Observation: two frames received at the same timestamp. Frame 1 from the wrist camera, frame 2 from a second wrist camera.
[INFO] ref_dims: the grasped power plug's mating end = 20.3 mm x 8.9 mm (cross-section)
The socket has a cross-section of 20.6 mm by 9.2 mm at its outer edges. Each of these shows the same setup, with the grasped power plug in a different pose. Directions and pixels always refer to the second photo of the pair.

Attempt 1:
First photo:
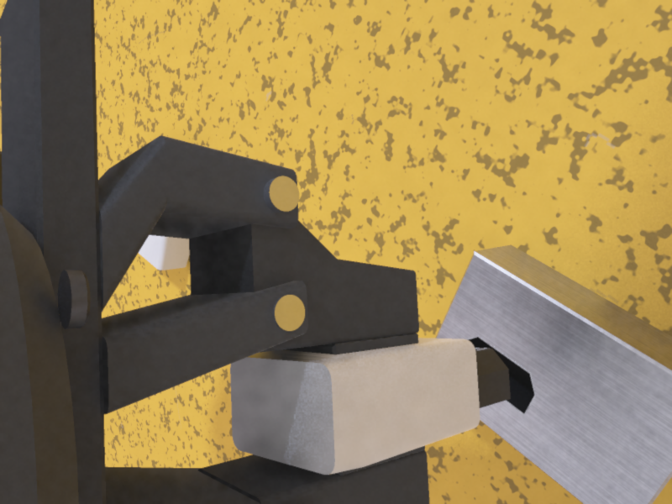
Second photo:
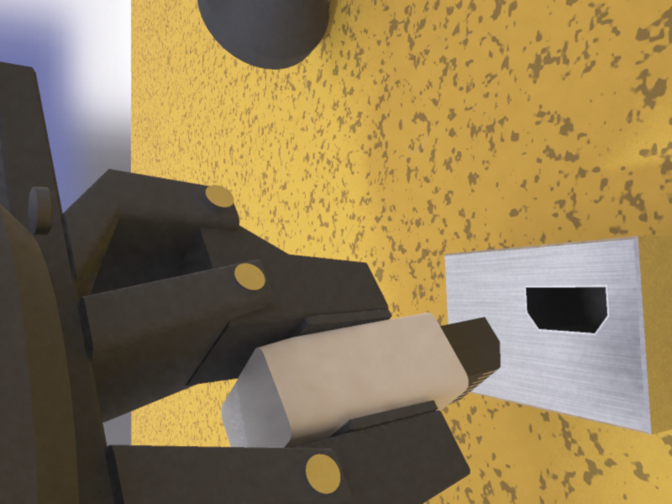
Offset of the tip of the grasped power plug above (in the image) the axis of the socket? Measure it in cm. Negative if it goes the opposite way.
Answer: -0.87
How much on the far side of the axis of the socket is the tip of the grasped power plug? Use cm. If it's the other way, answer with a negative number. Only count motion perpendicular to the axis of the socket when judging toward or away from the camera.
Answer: 0.36
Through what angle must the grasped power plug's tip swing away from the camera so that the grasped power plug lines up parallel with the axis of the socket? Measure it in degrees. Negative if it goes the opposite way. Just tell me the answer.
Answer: -4.6
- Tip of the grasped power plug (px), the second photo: (467, 364)
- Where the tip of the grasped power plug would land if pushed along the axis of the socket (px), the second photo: (558, 352)

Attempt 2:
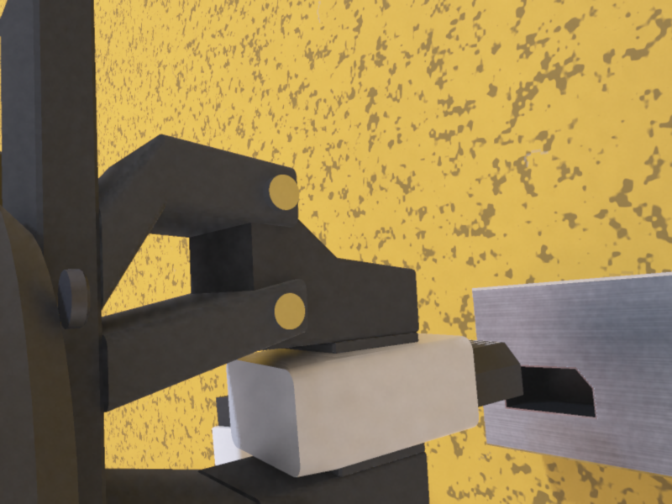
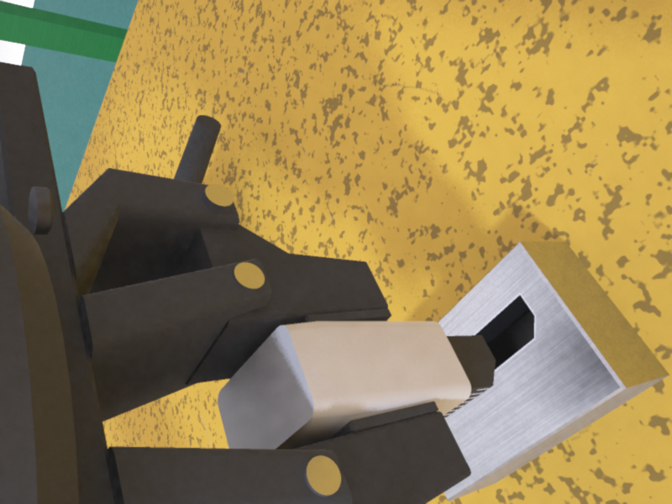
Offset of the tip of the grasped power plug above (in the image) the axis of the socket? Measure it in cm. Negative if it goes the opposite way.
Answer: -0.71
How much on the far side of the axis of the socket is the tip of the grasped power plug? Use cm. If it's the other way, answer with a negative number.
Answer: -0.32
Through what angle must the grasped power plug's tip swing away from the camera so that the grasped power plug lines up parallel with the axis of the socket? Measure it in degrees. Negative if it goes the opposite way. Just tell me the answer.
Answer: -3.6
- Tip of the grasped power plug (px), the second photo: (457, 382)
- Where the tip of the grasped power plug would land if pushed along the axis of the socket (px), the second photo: (520, 368)
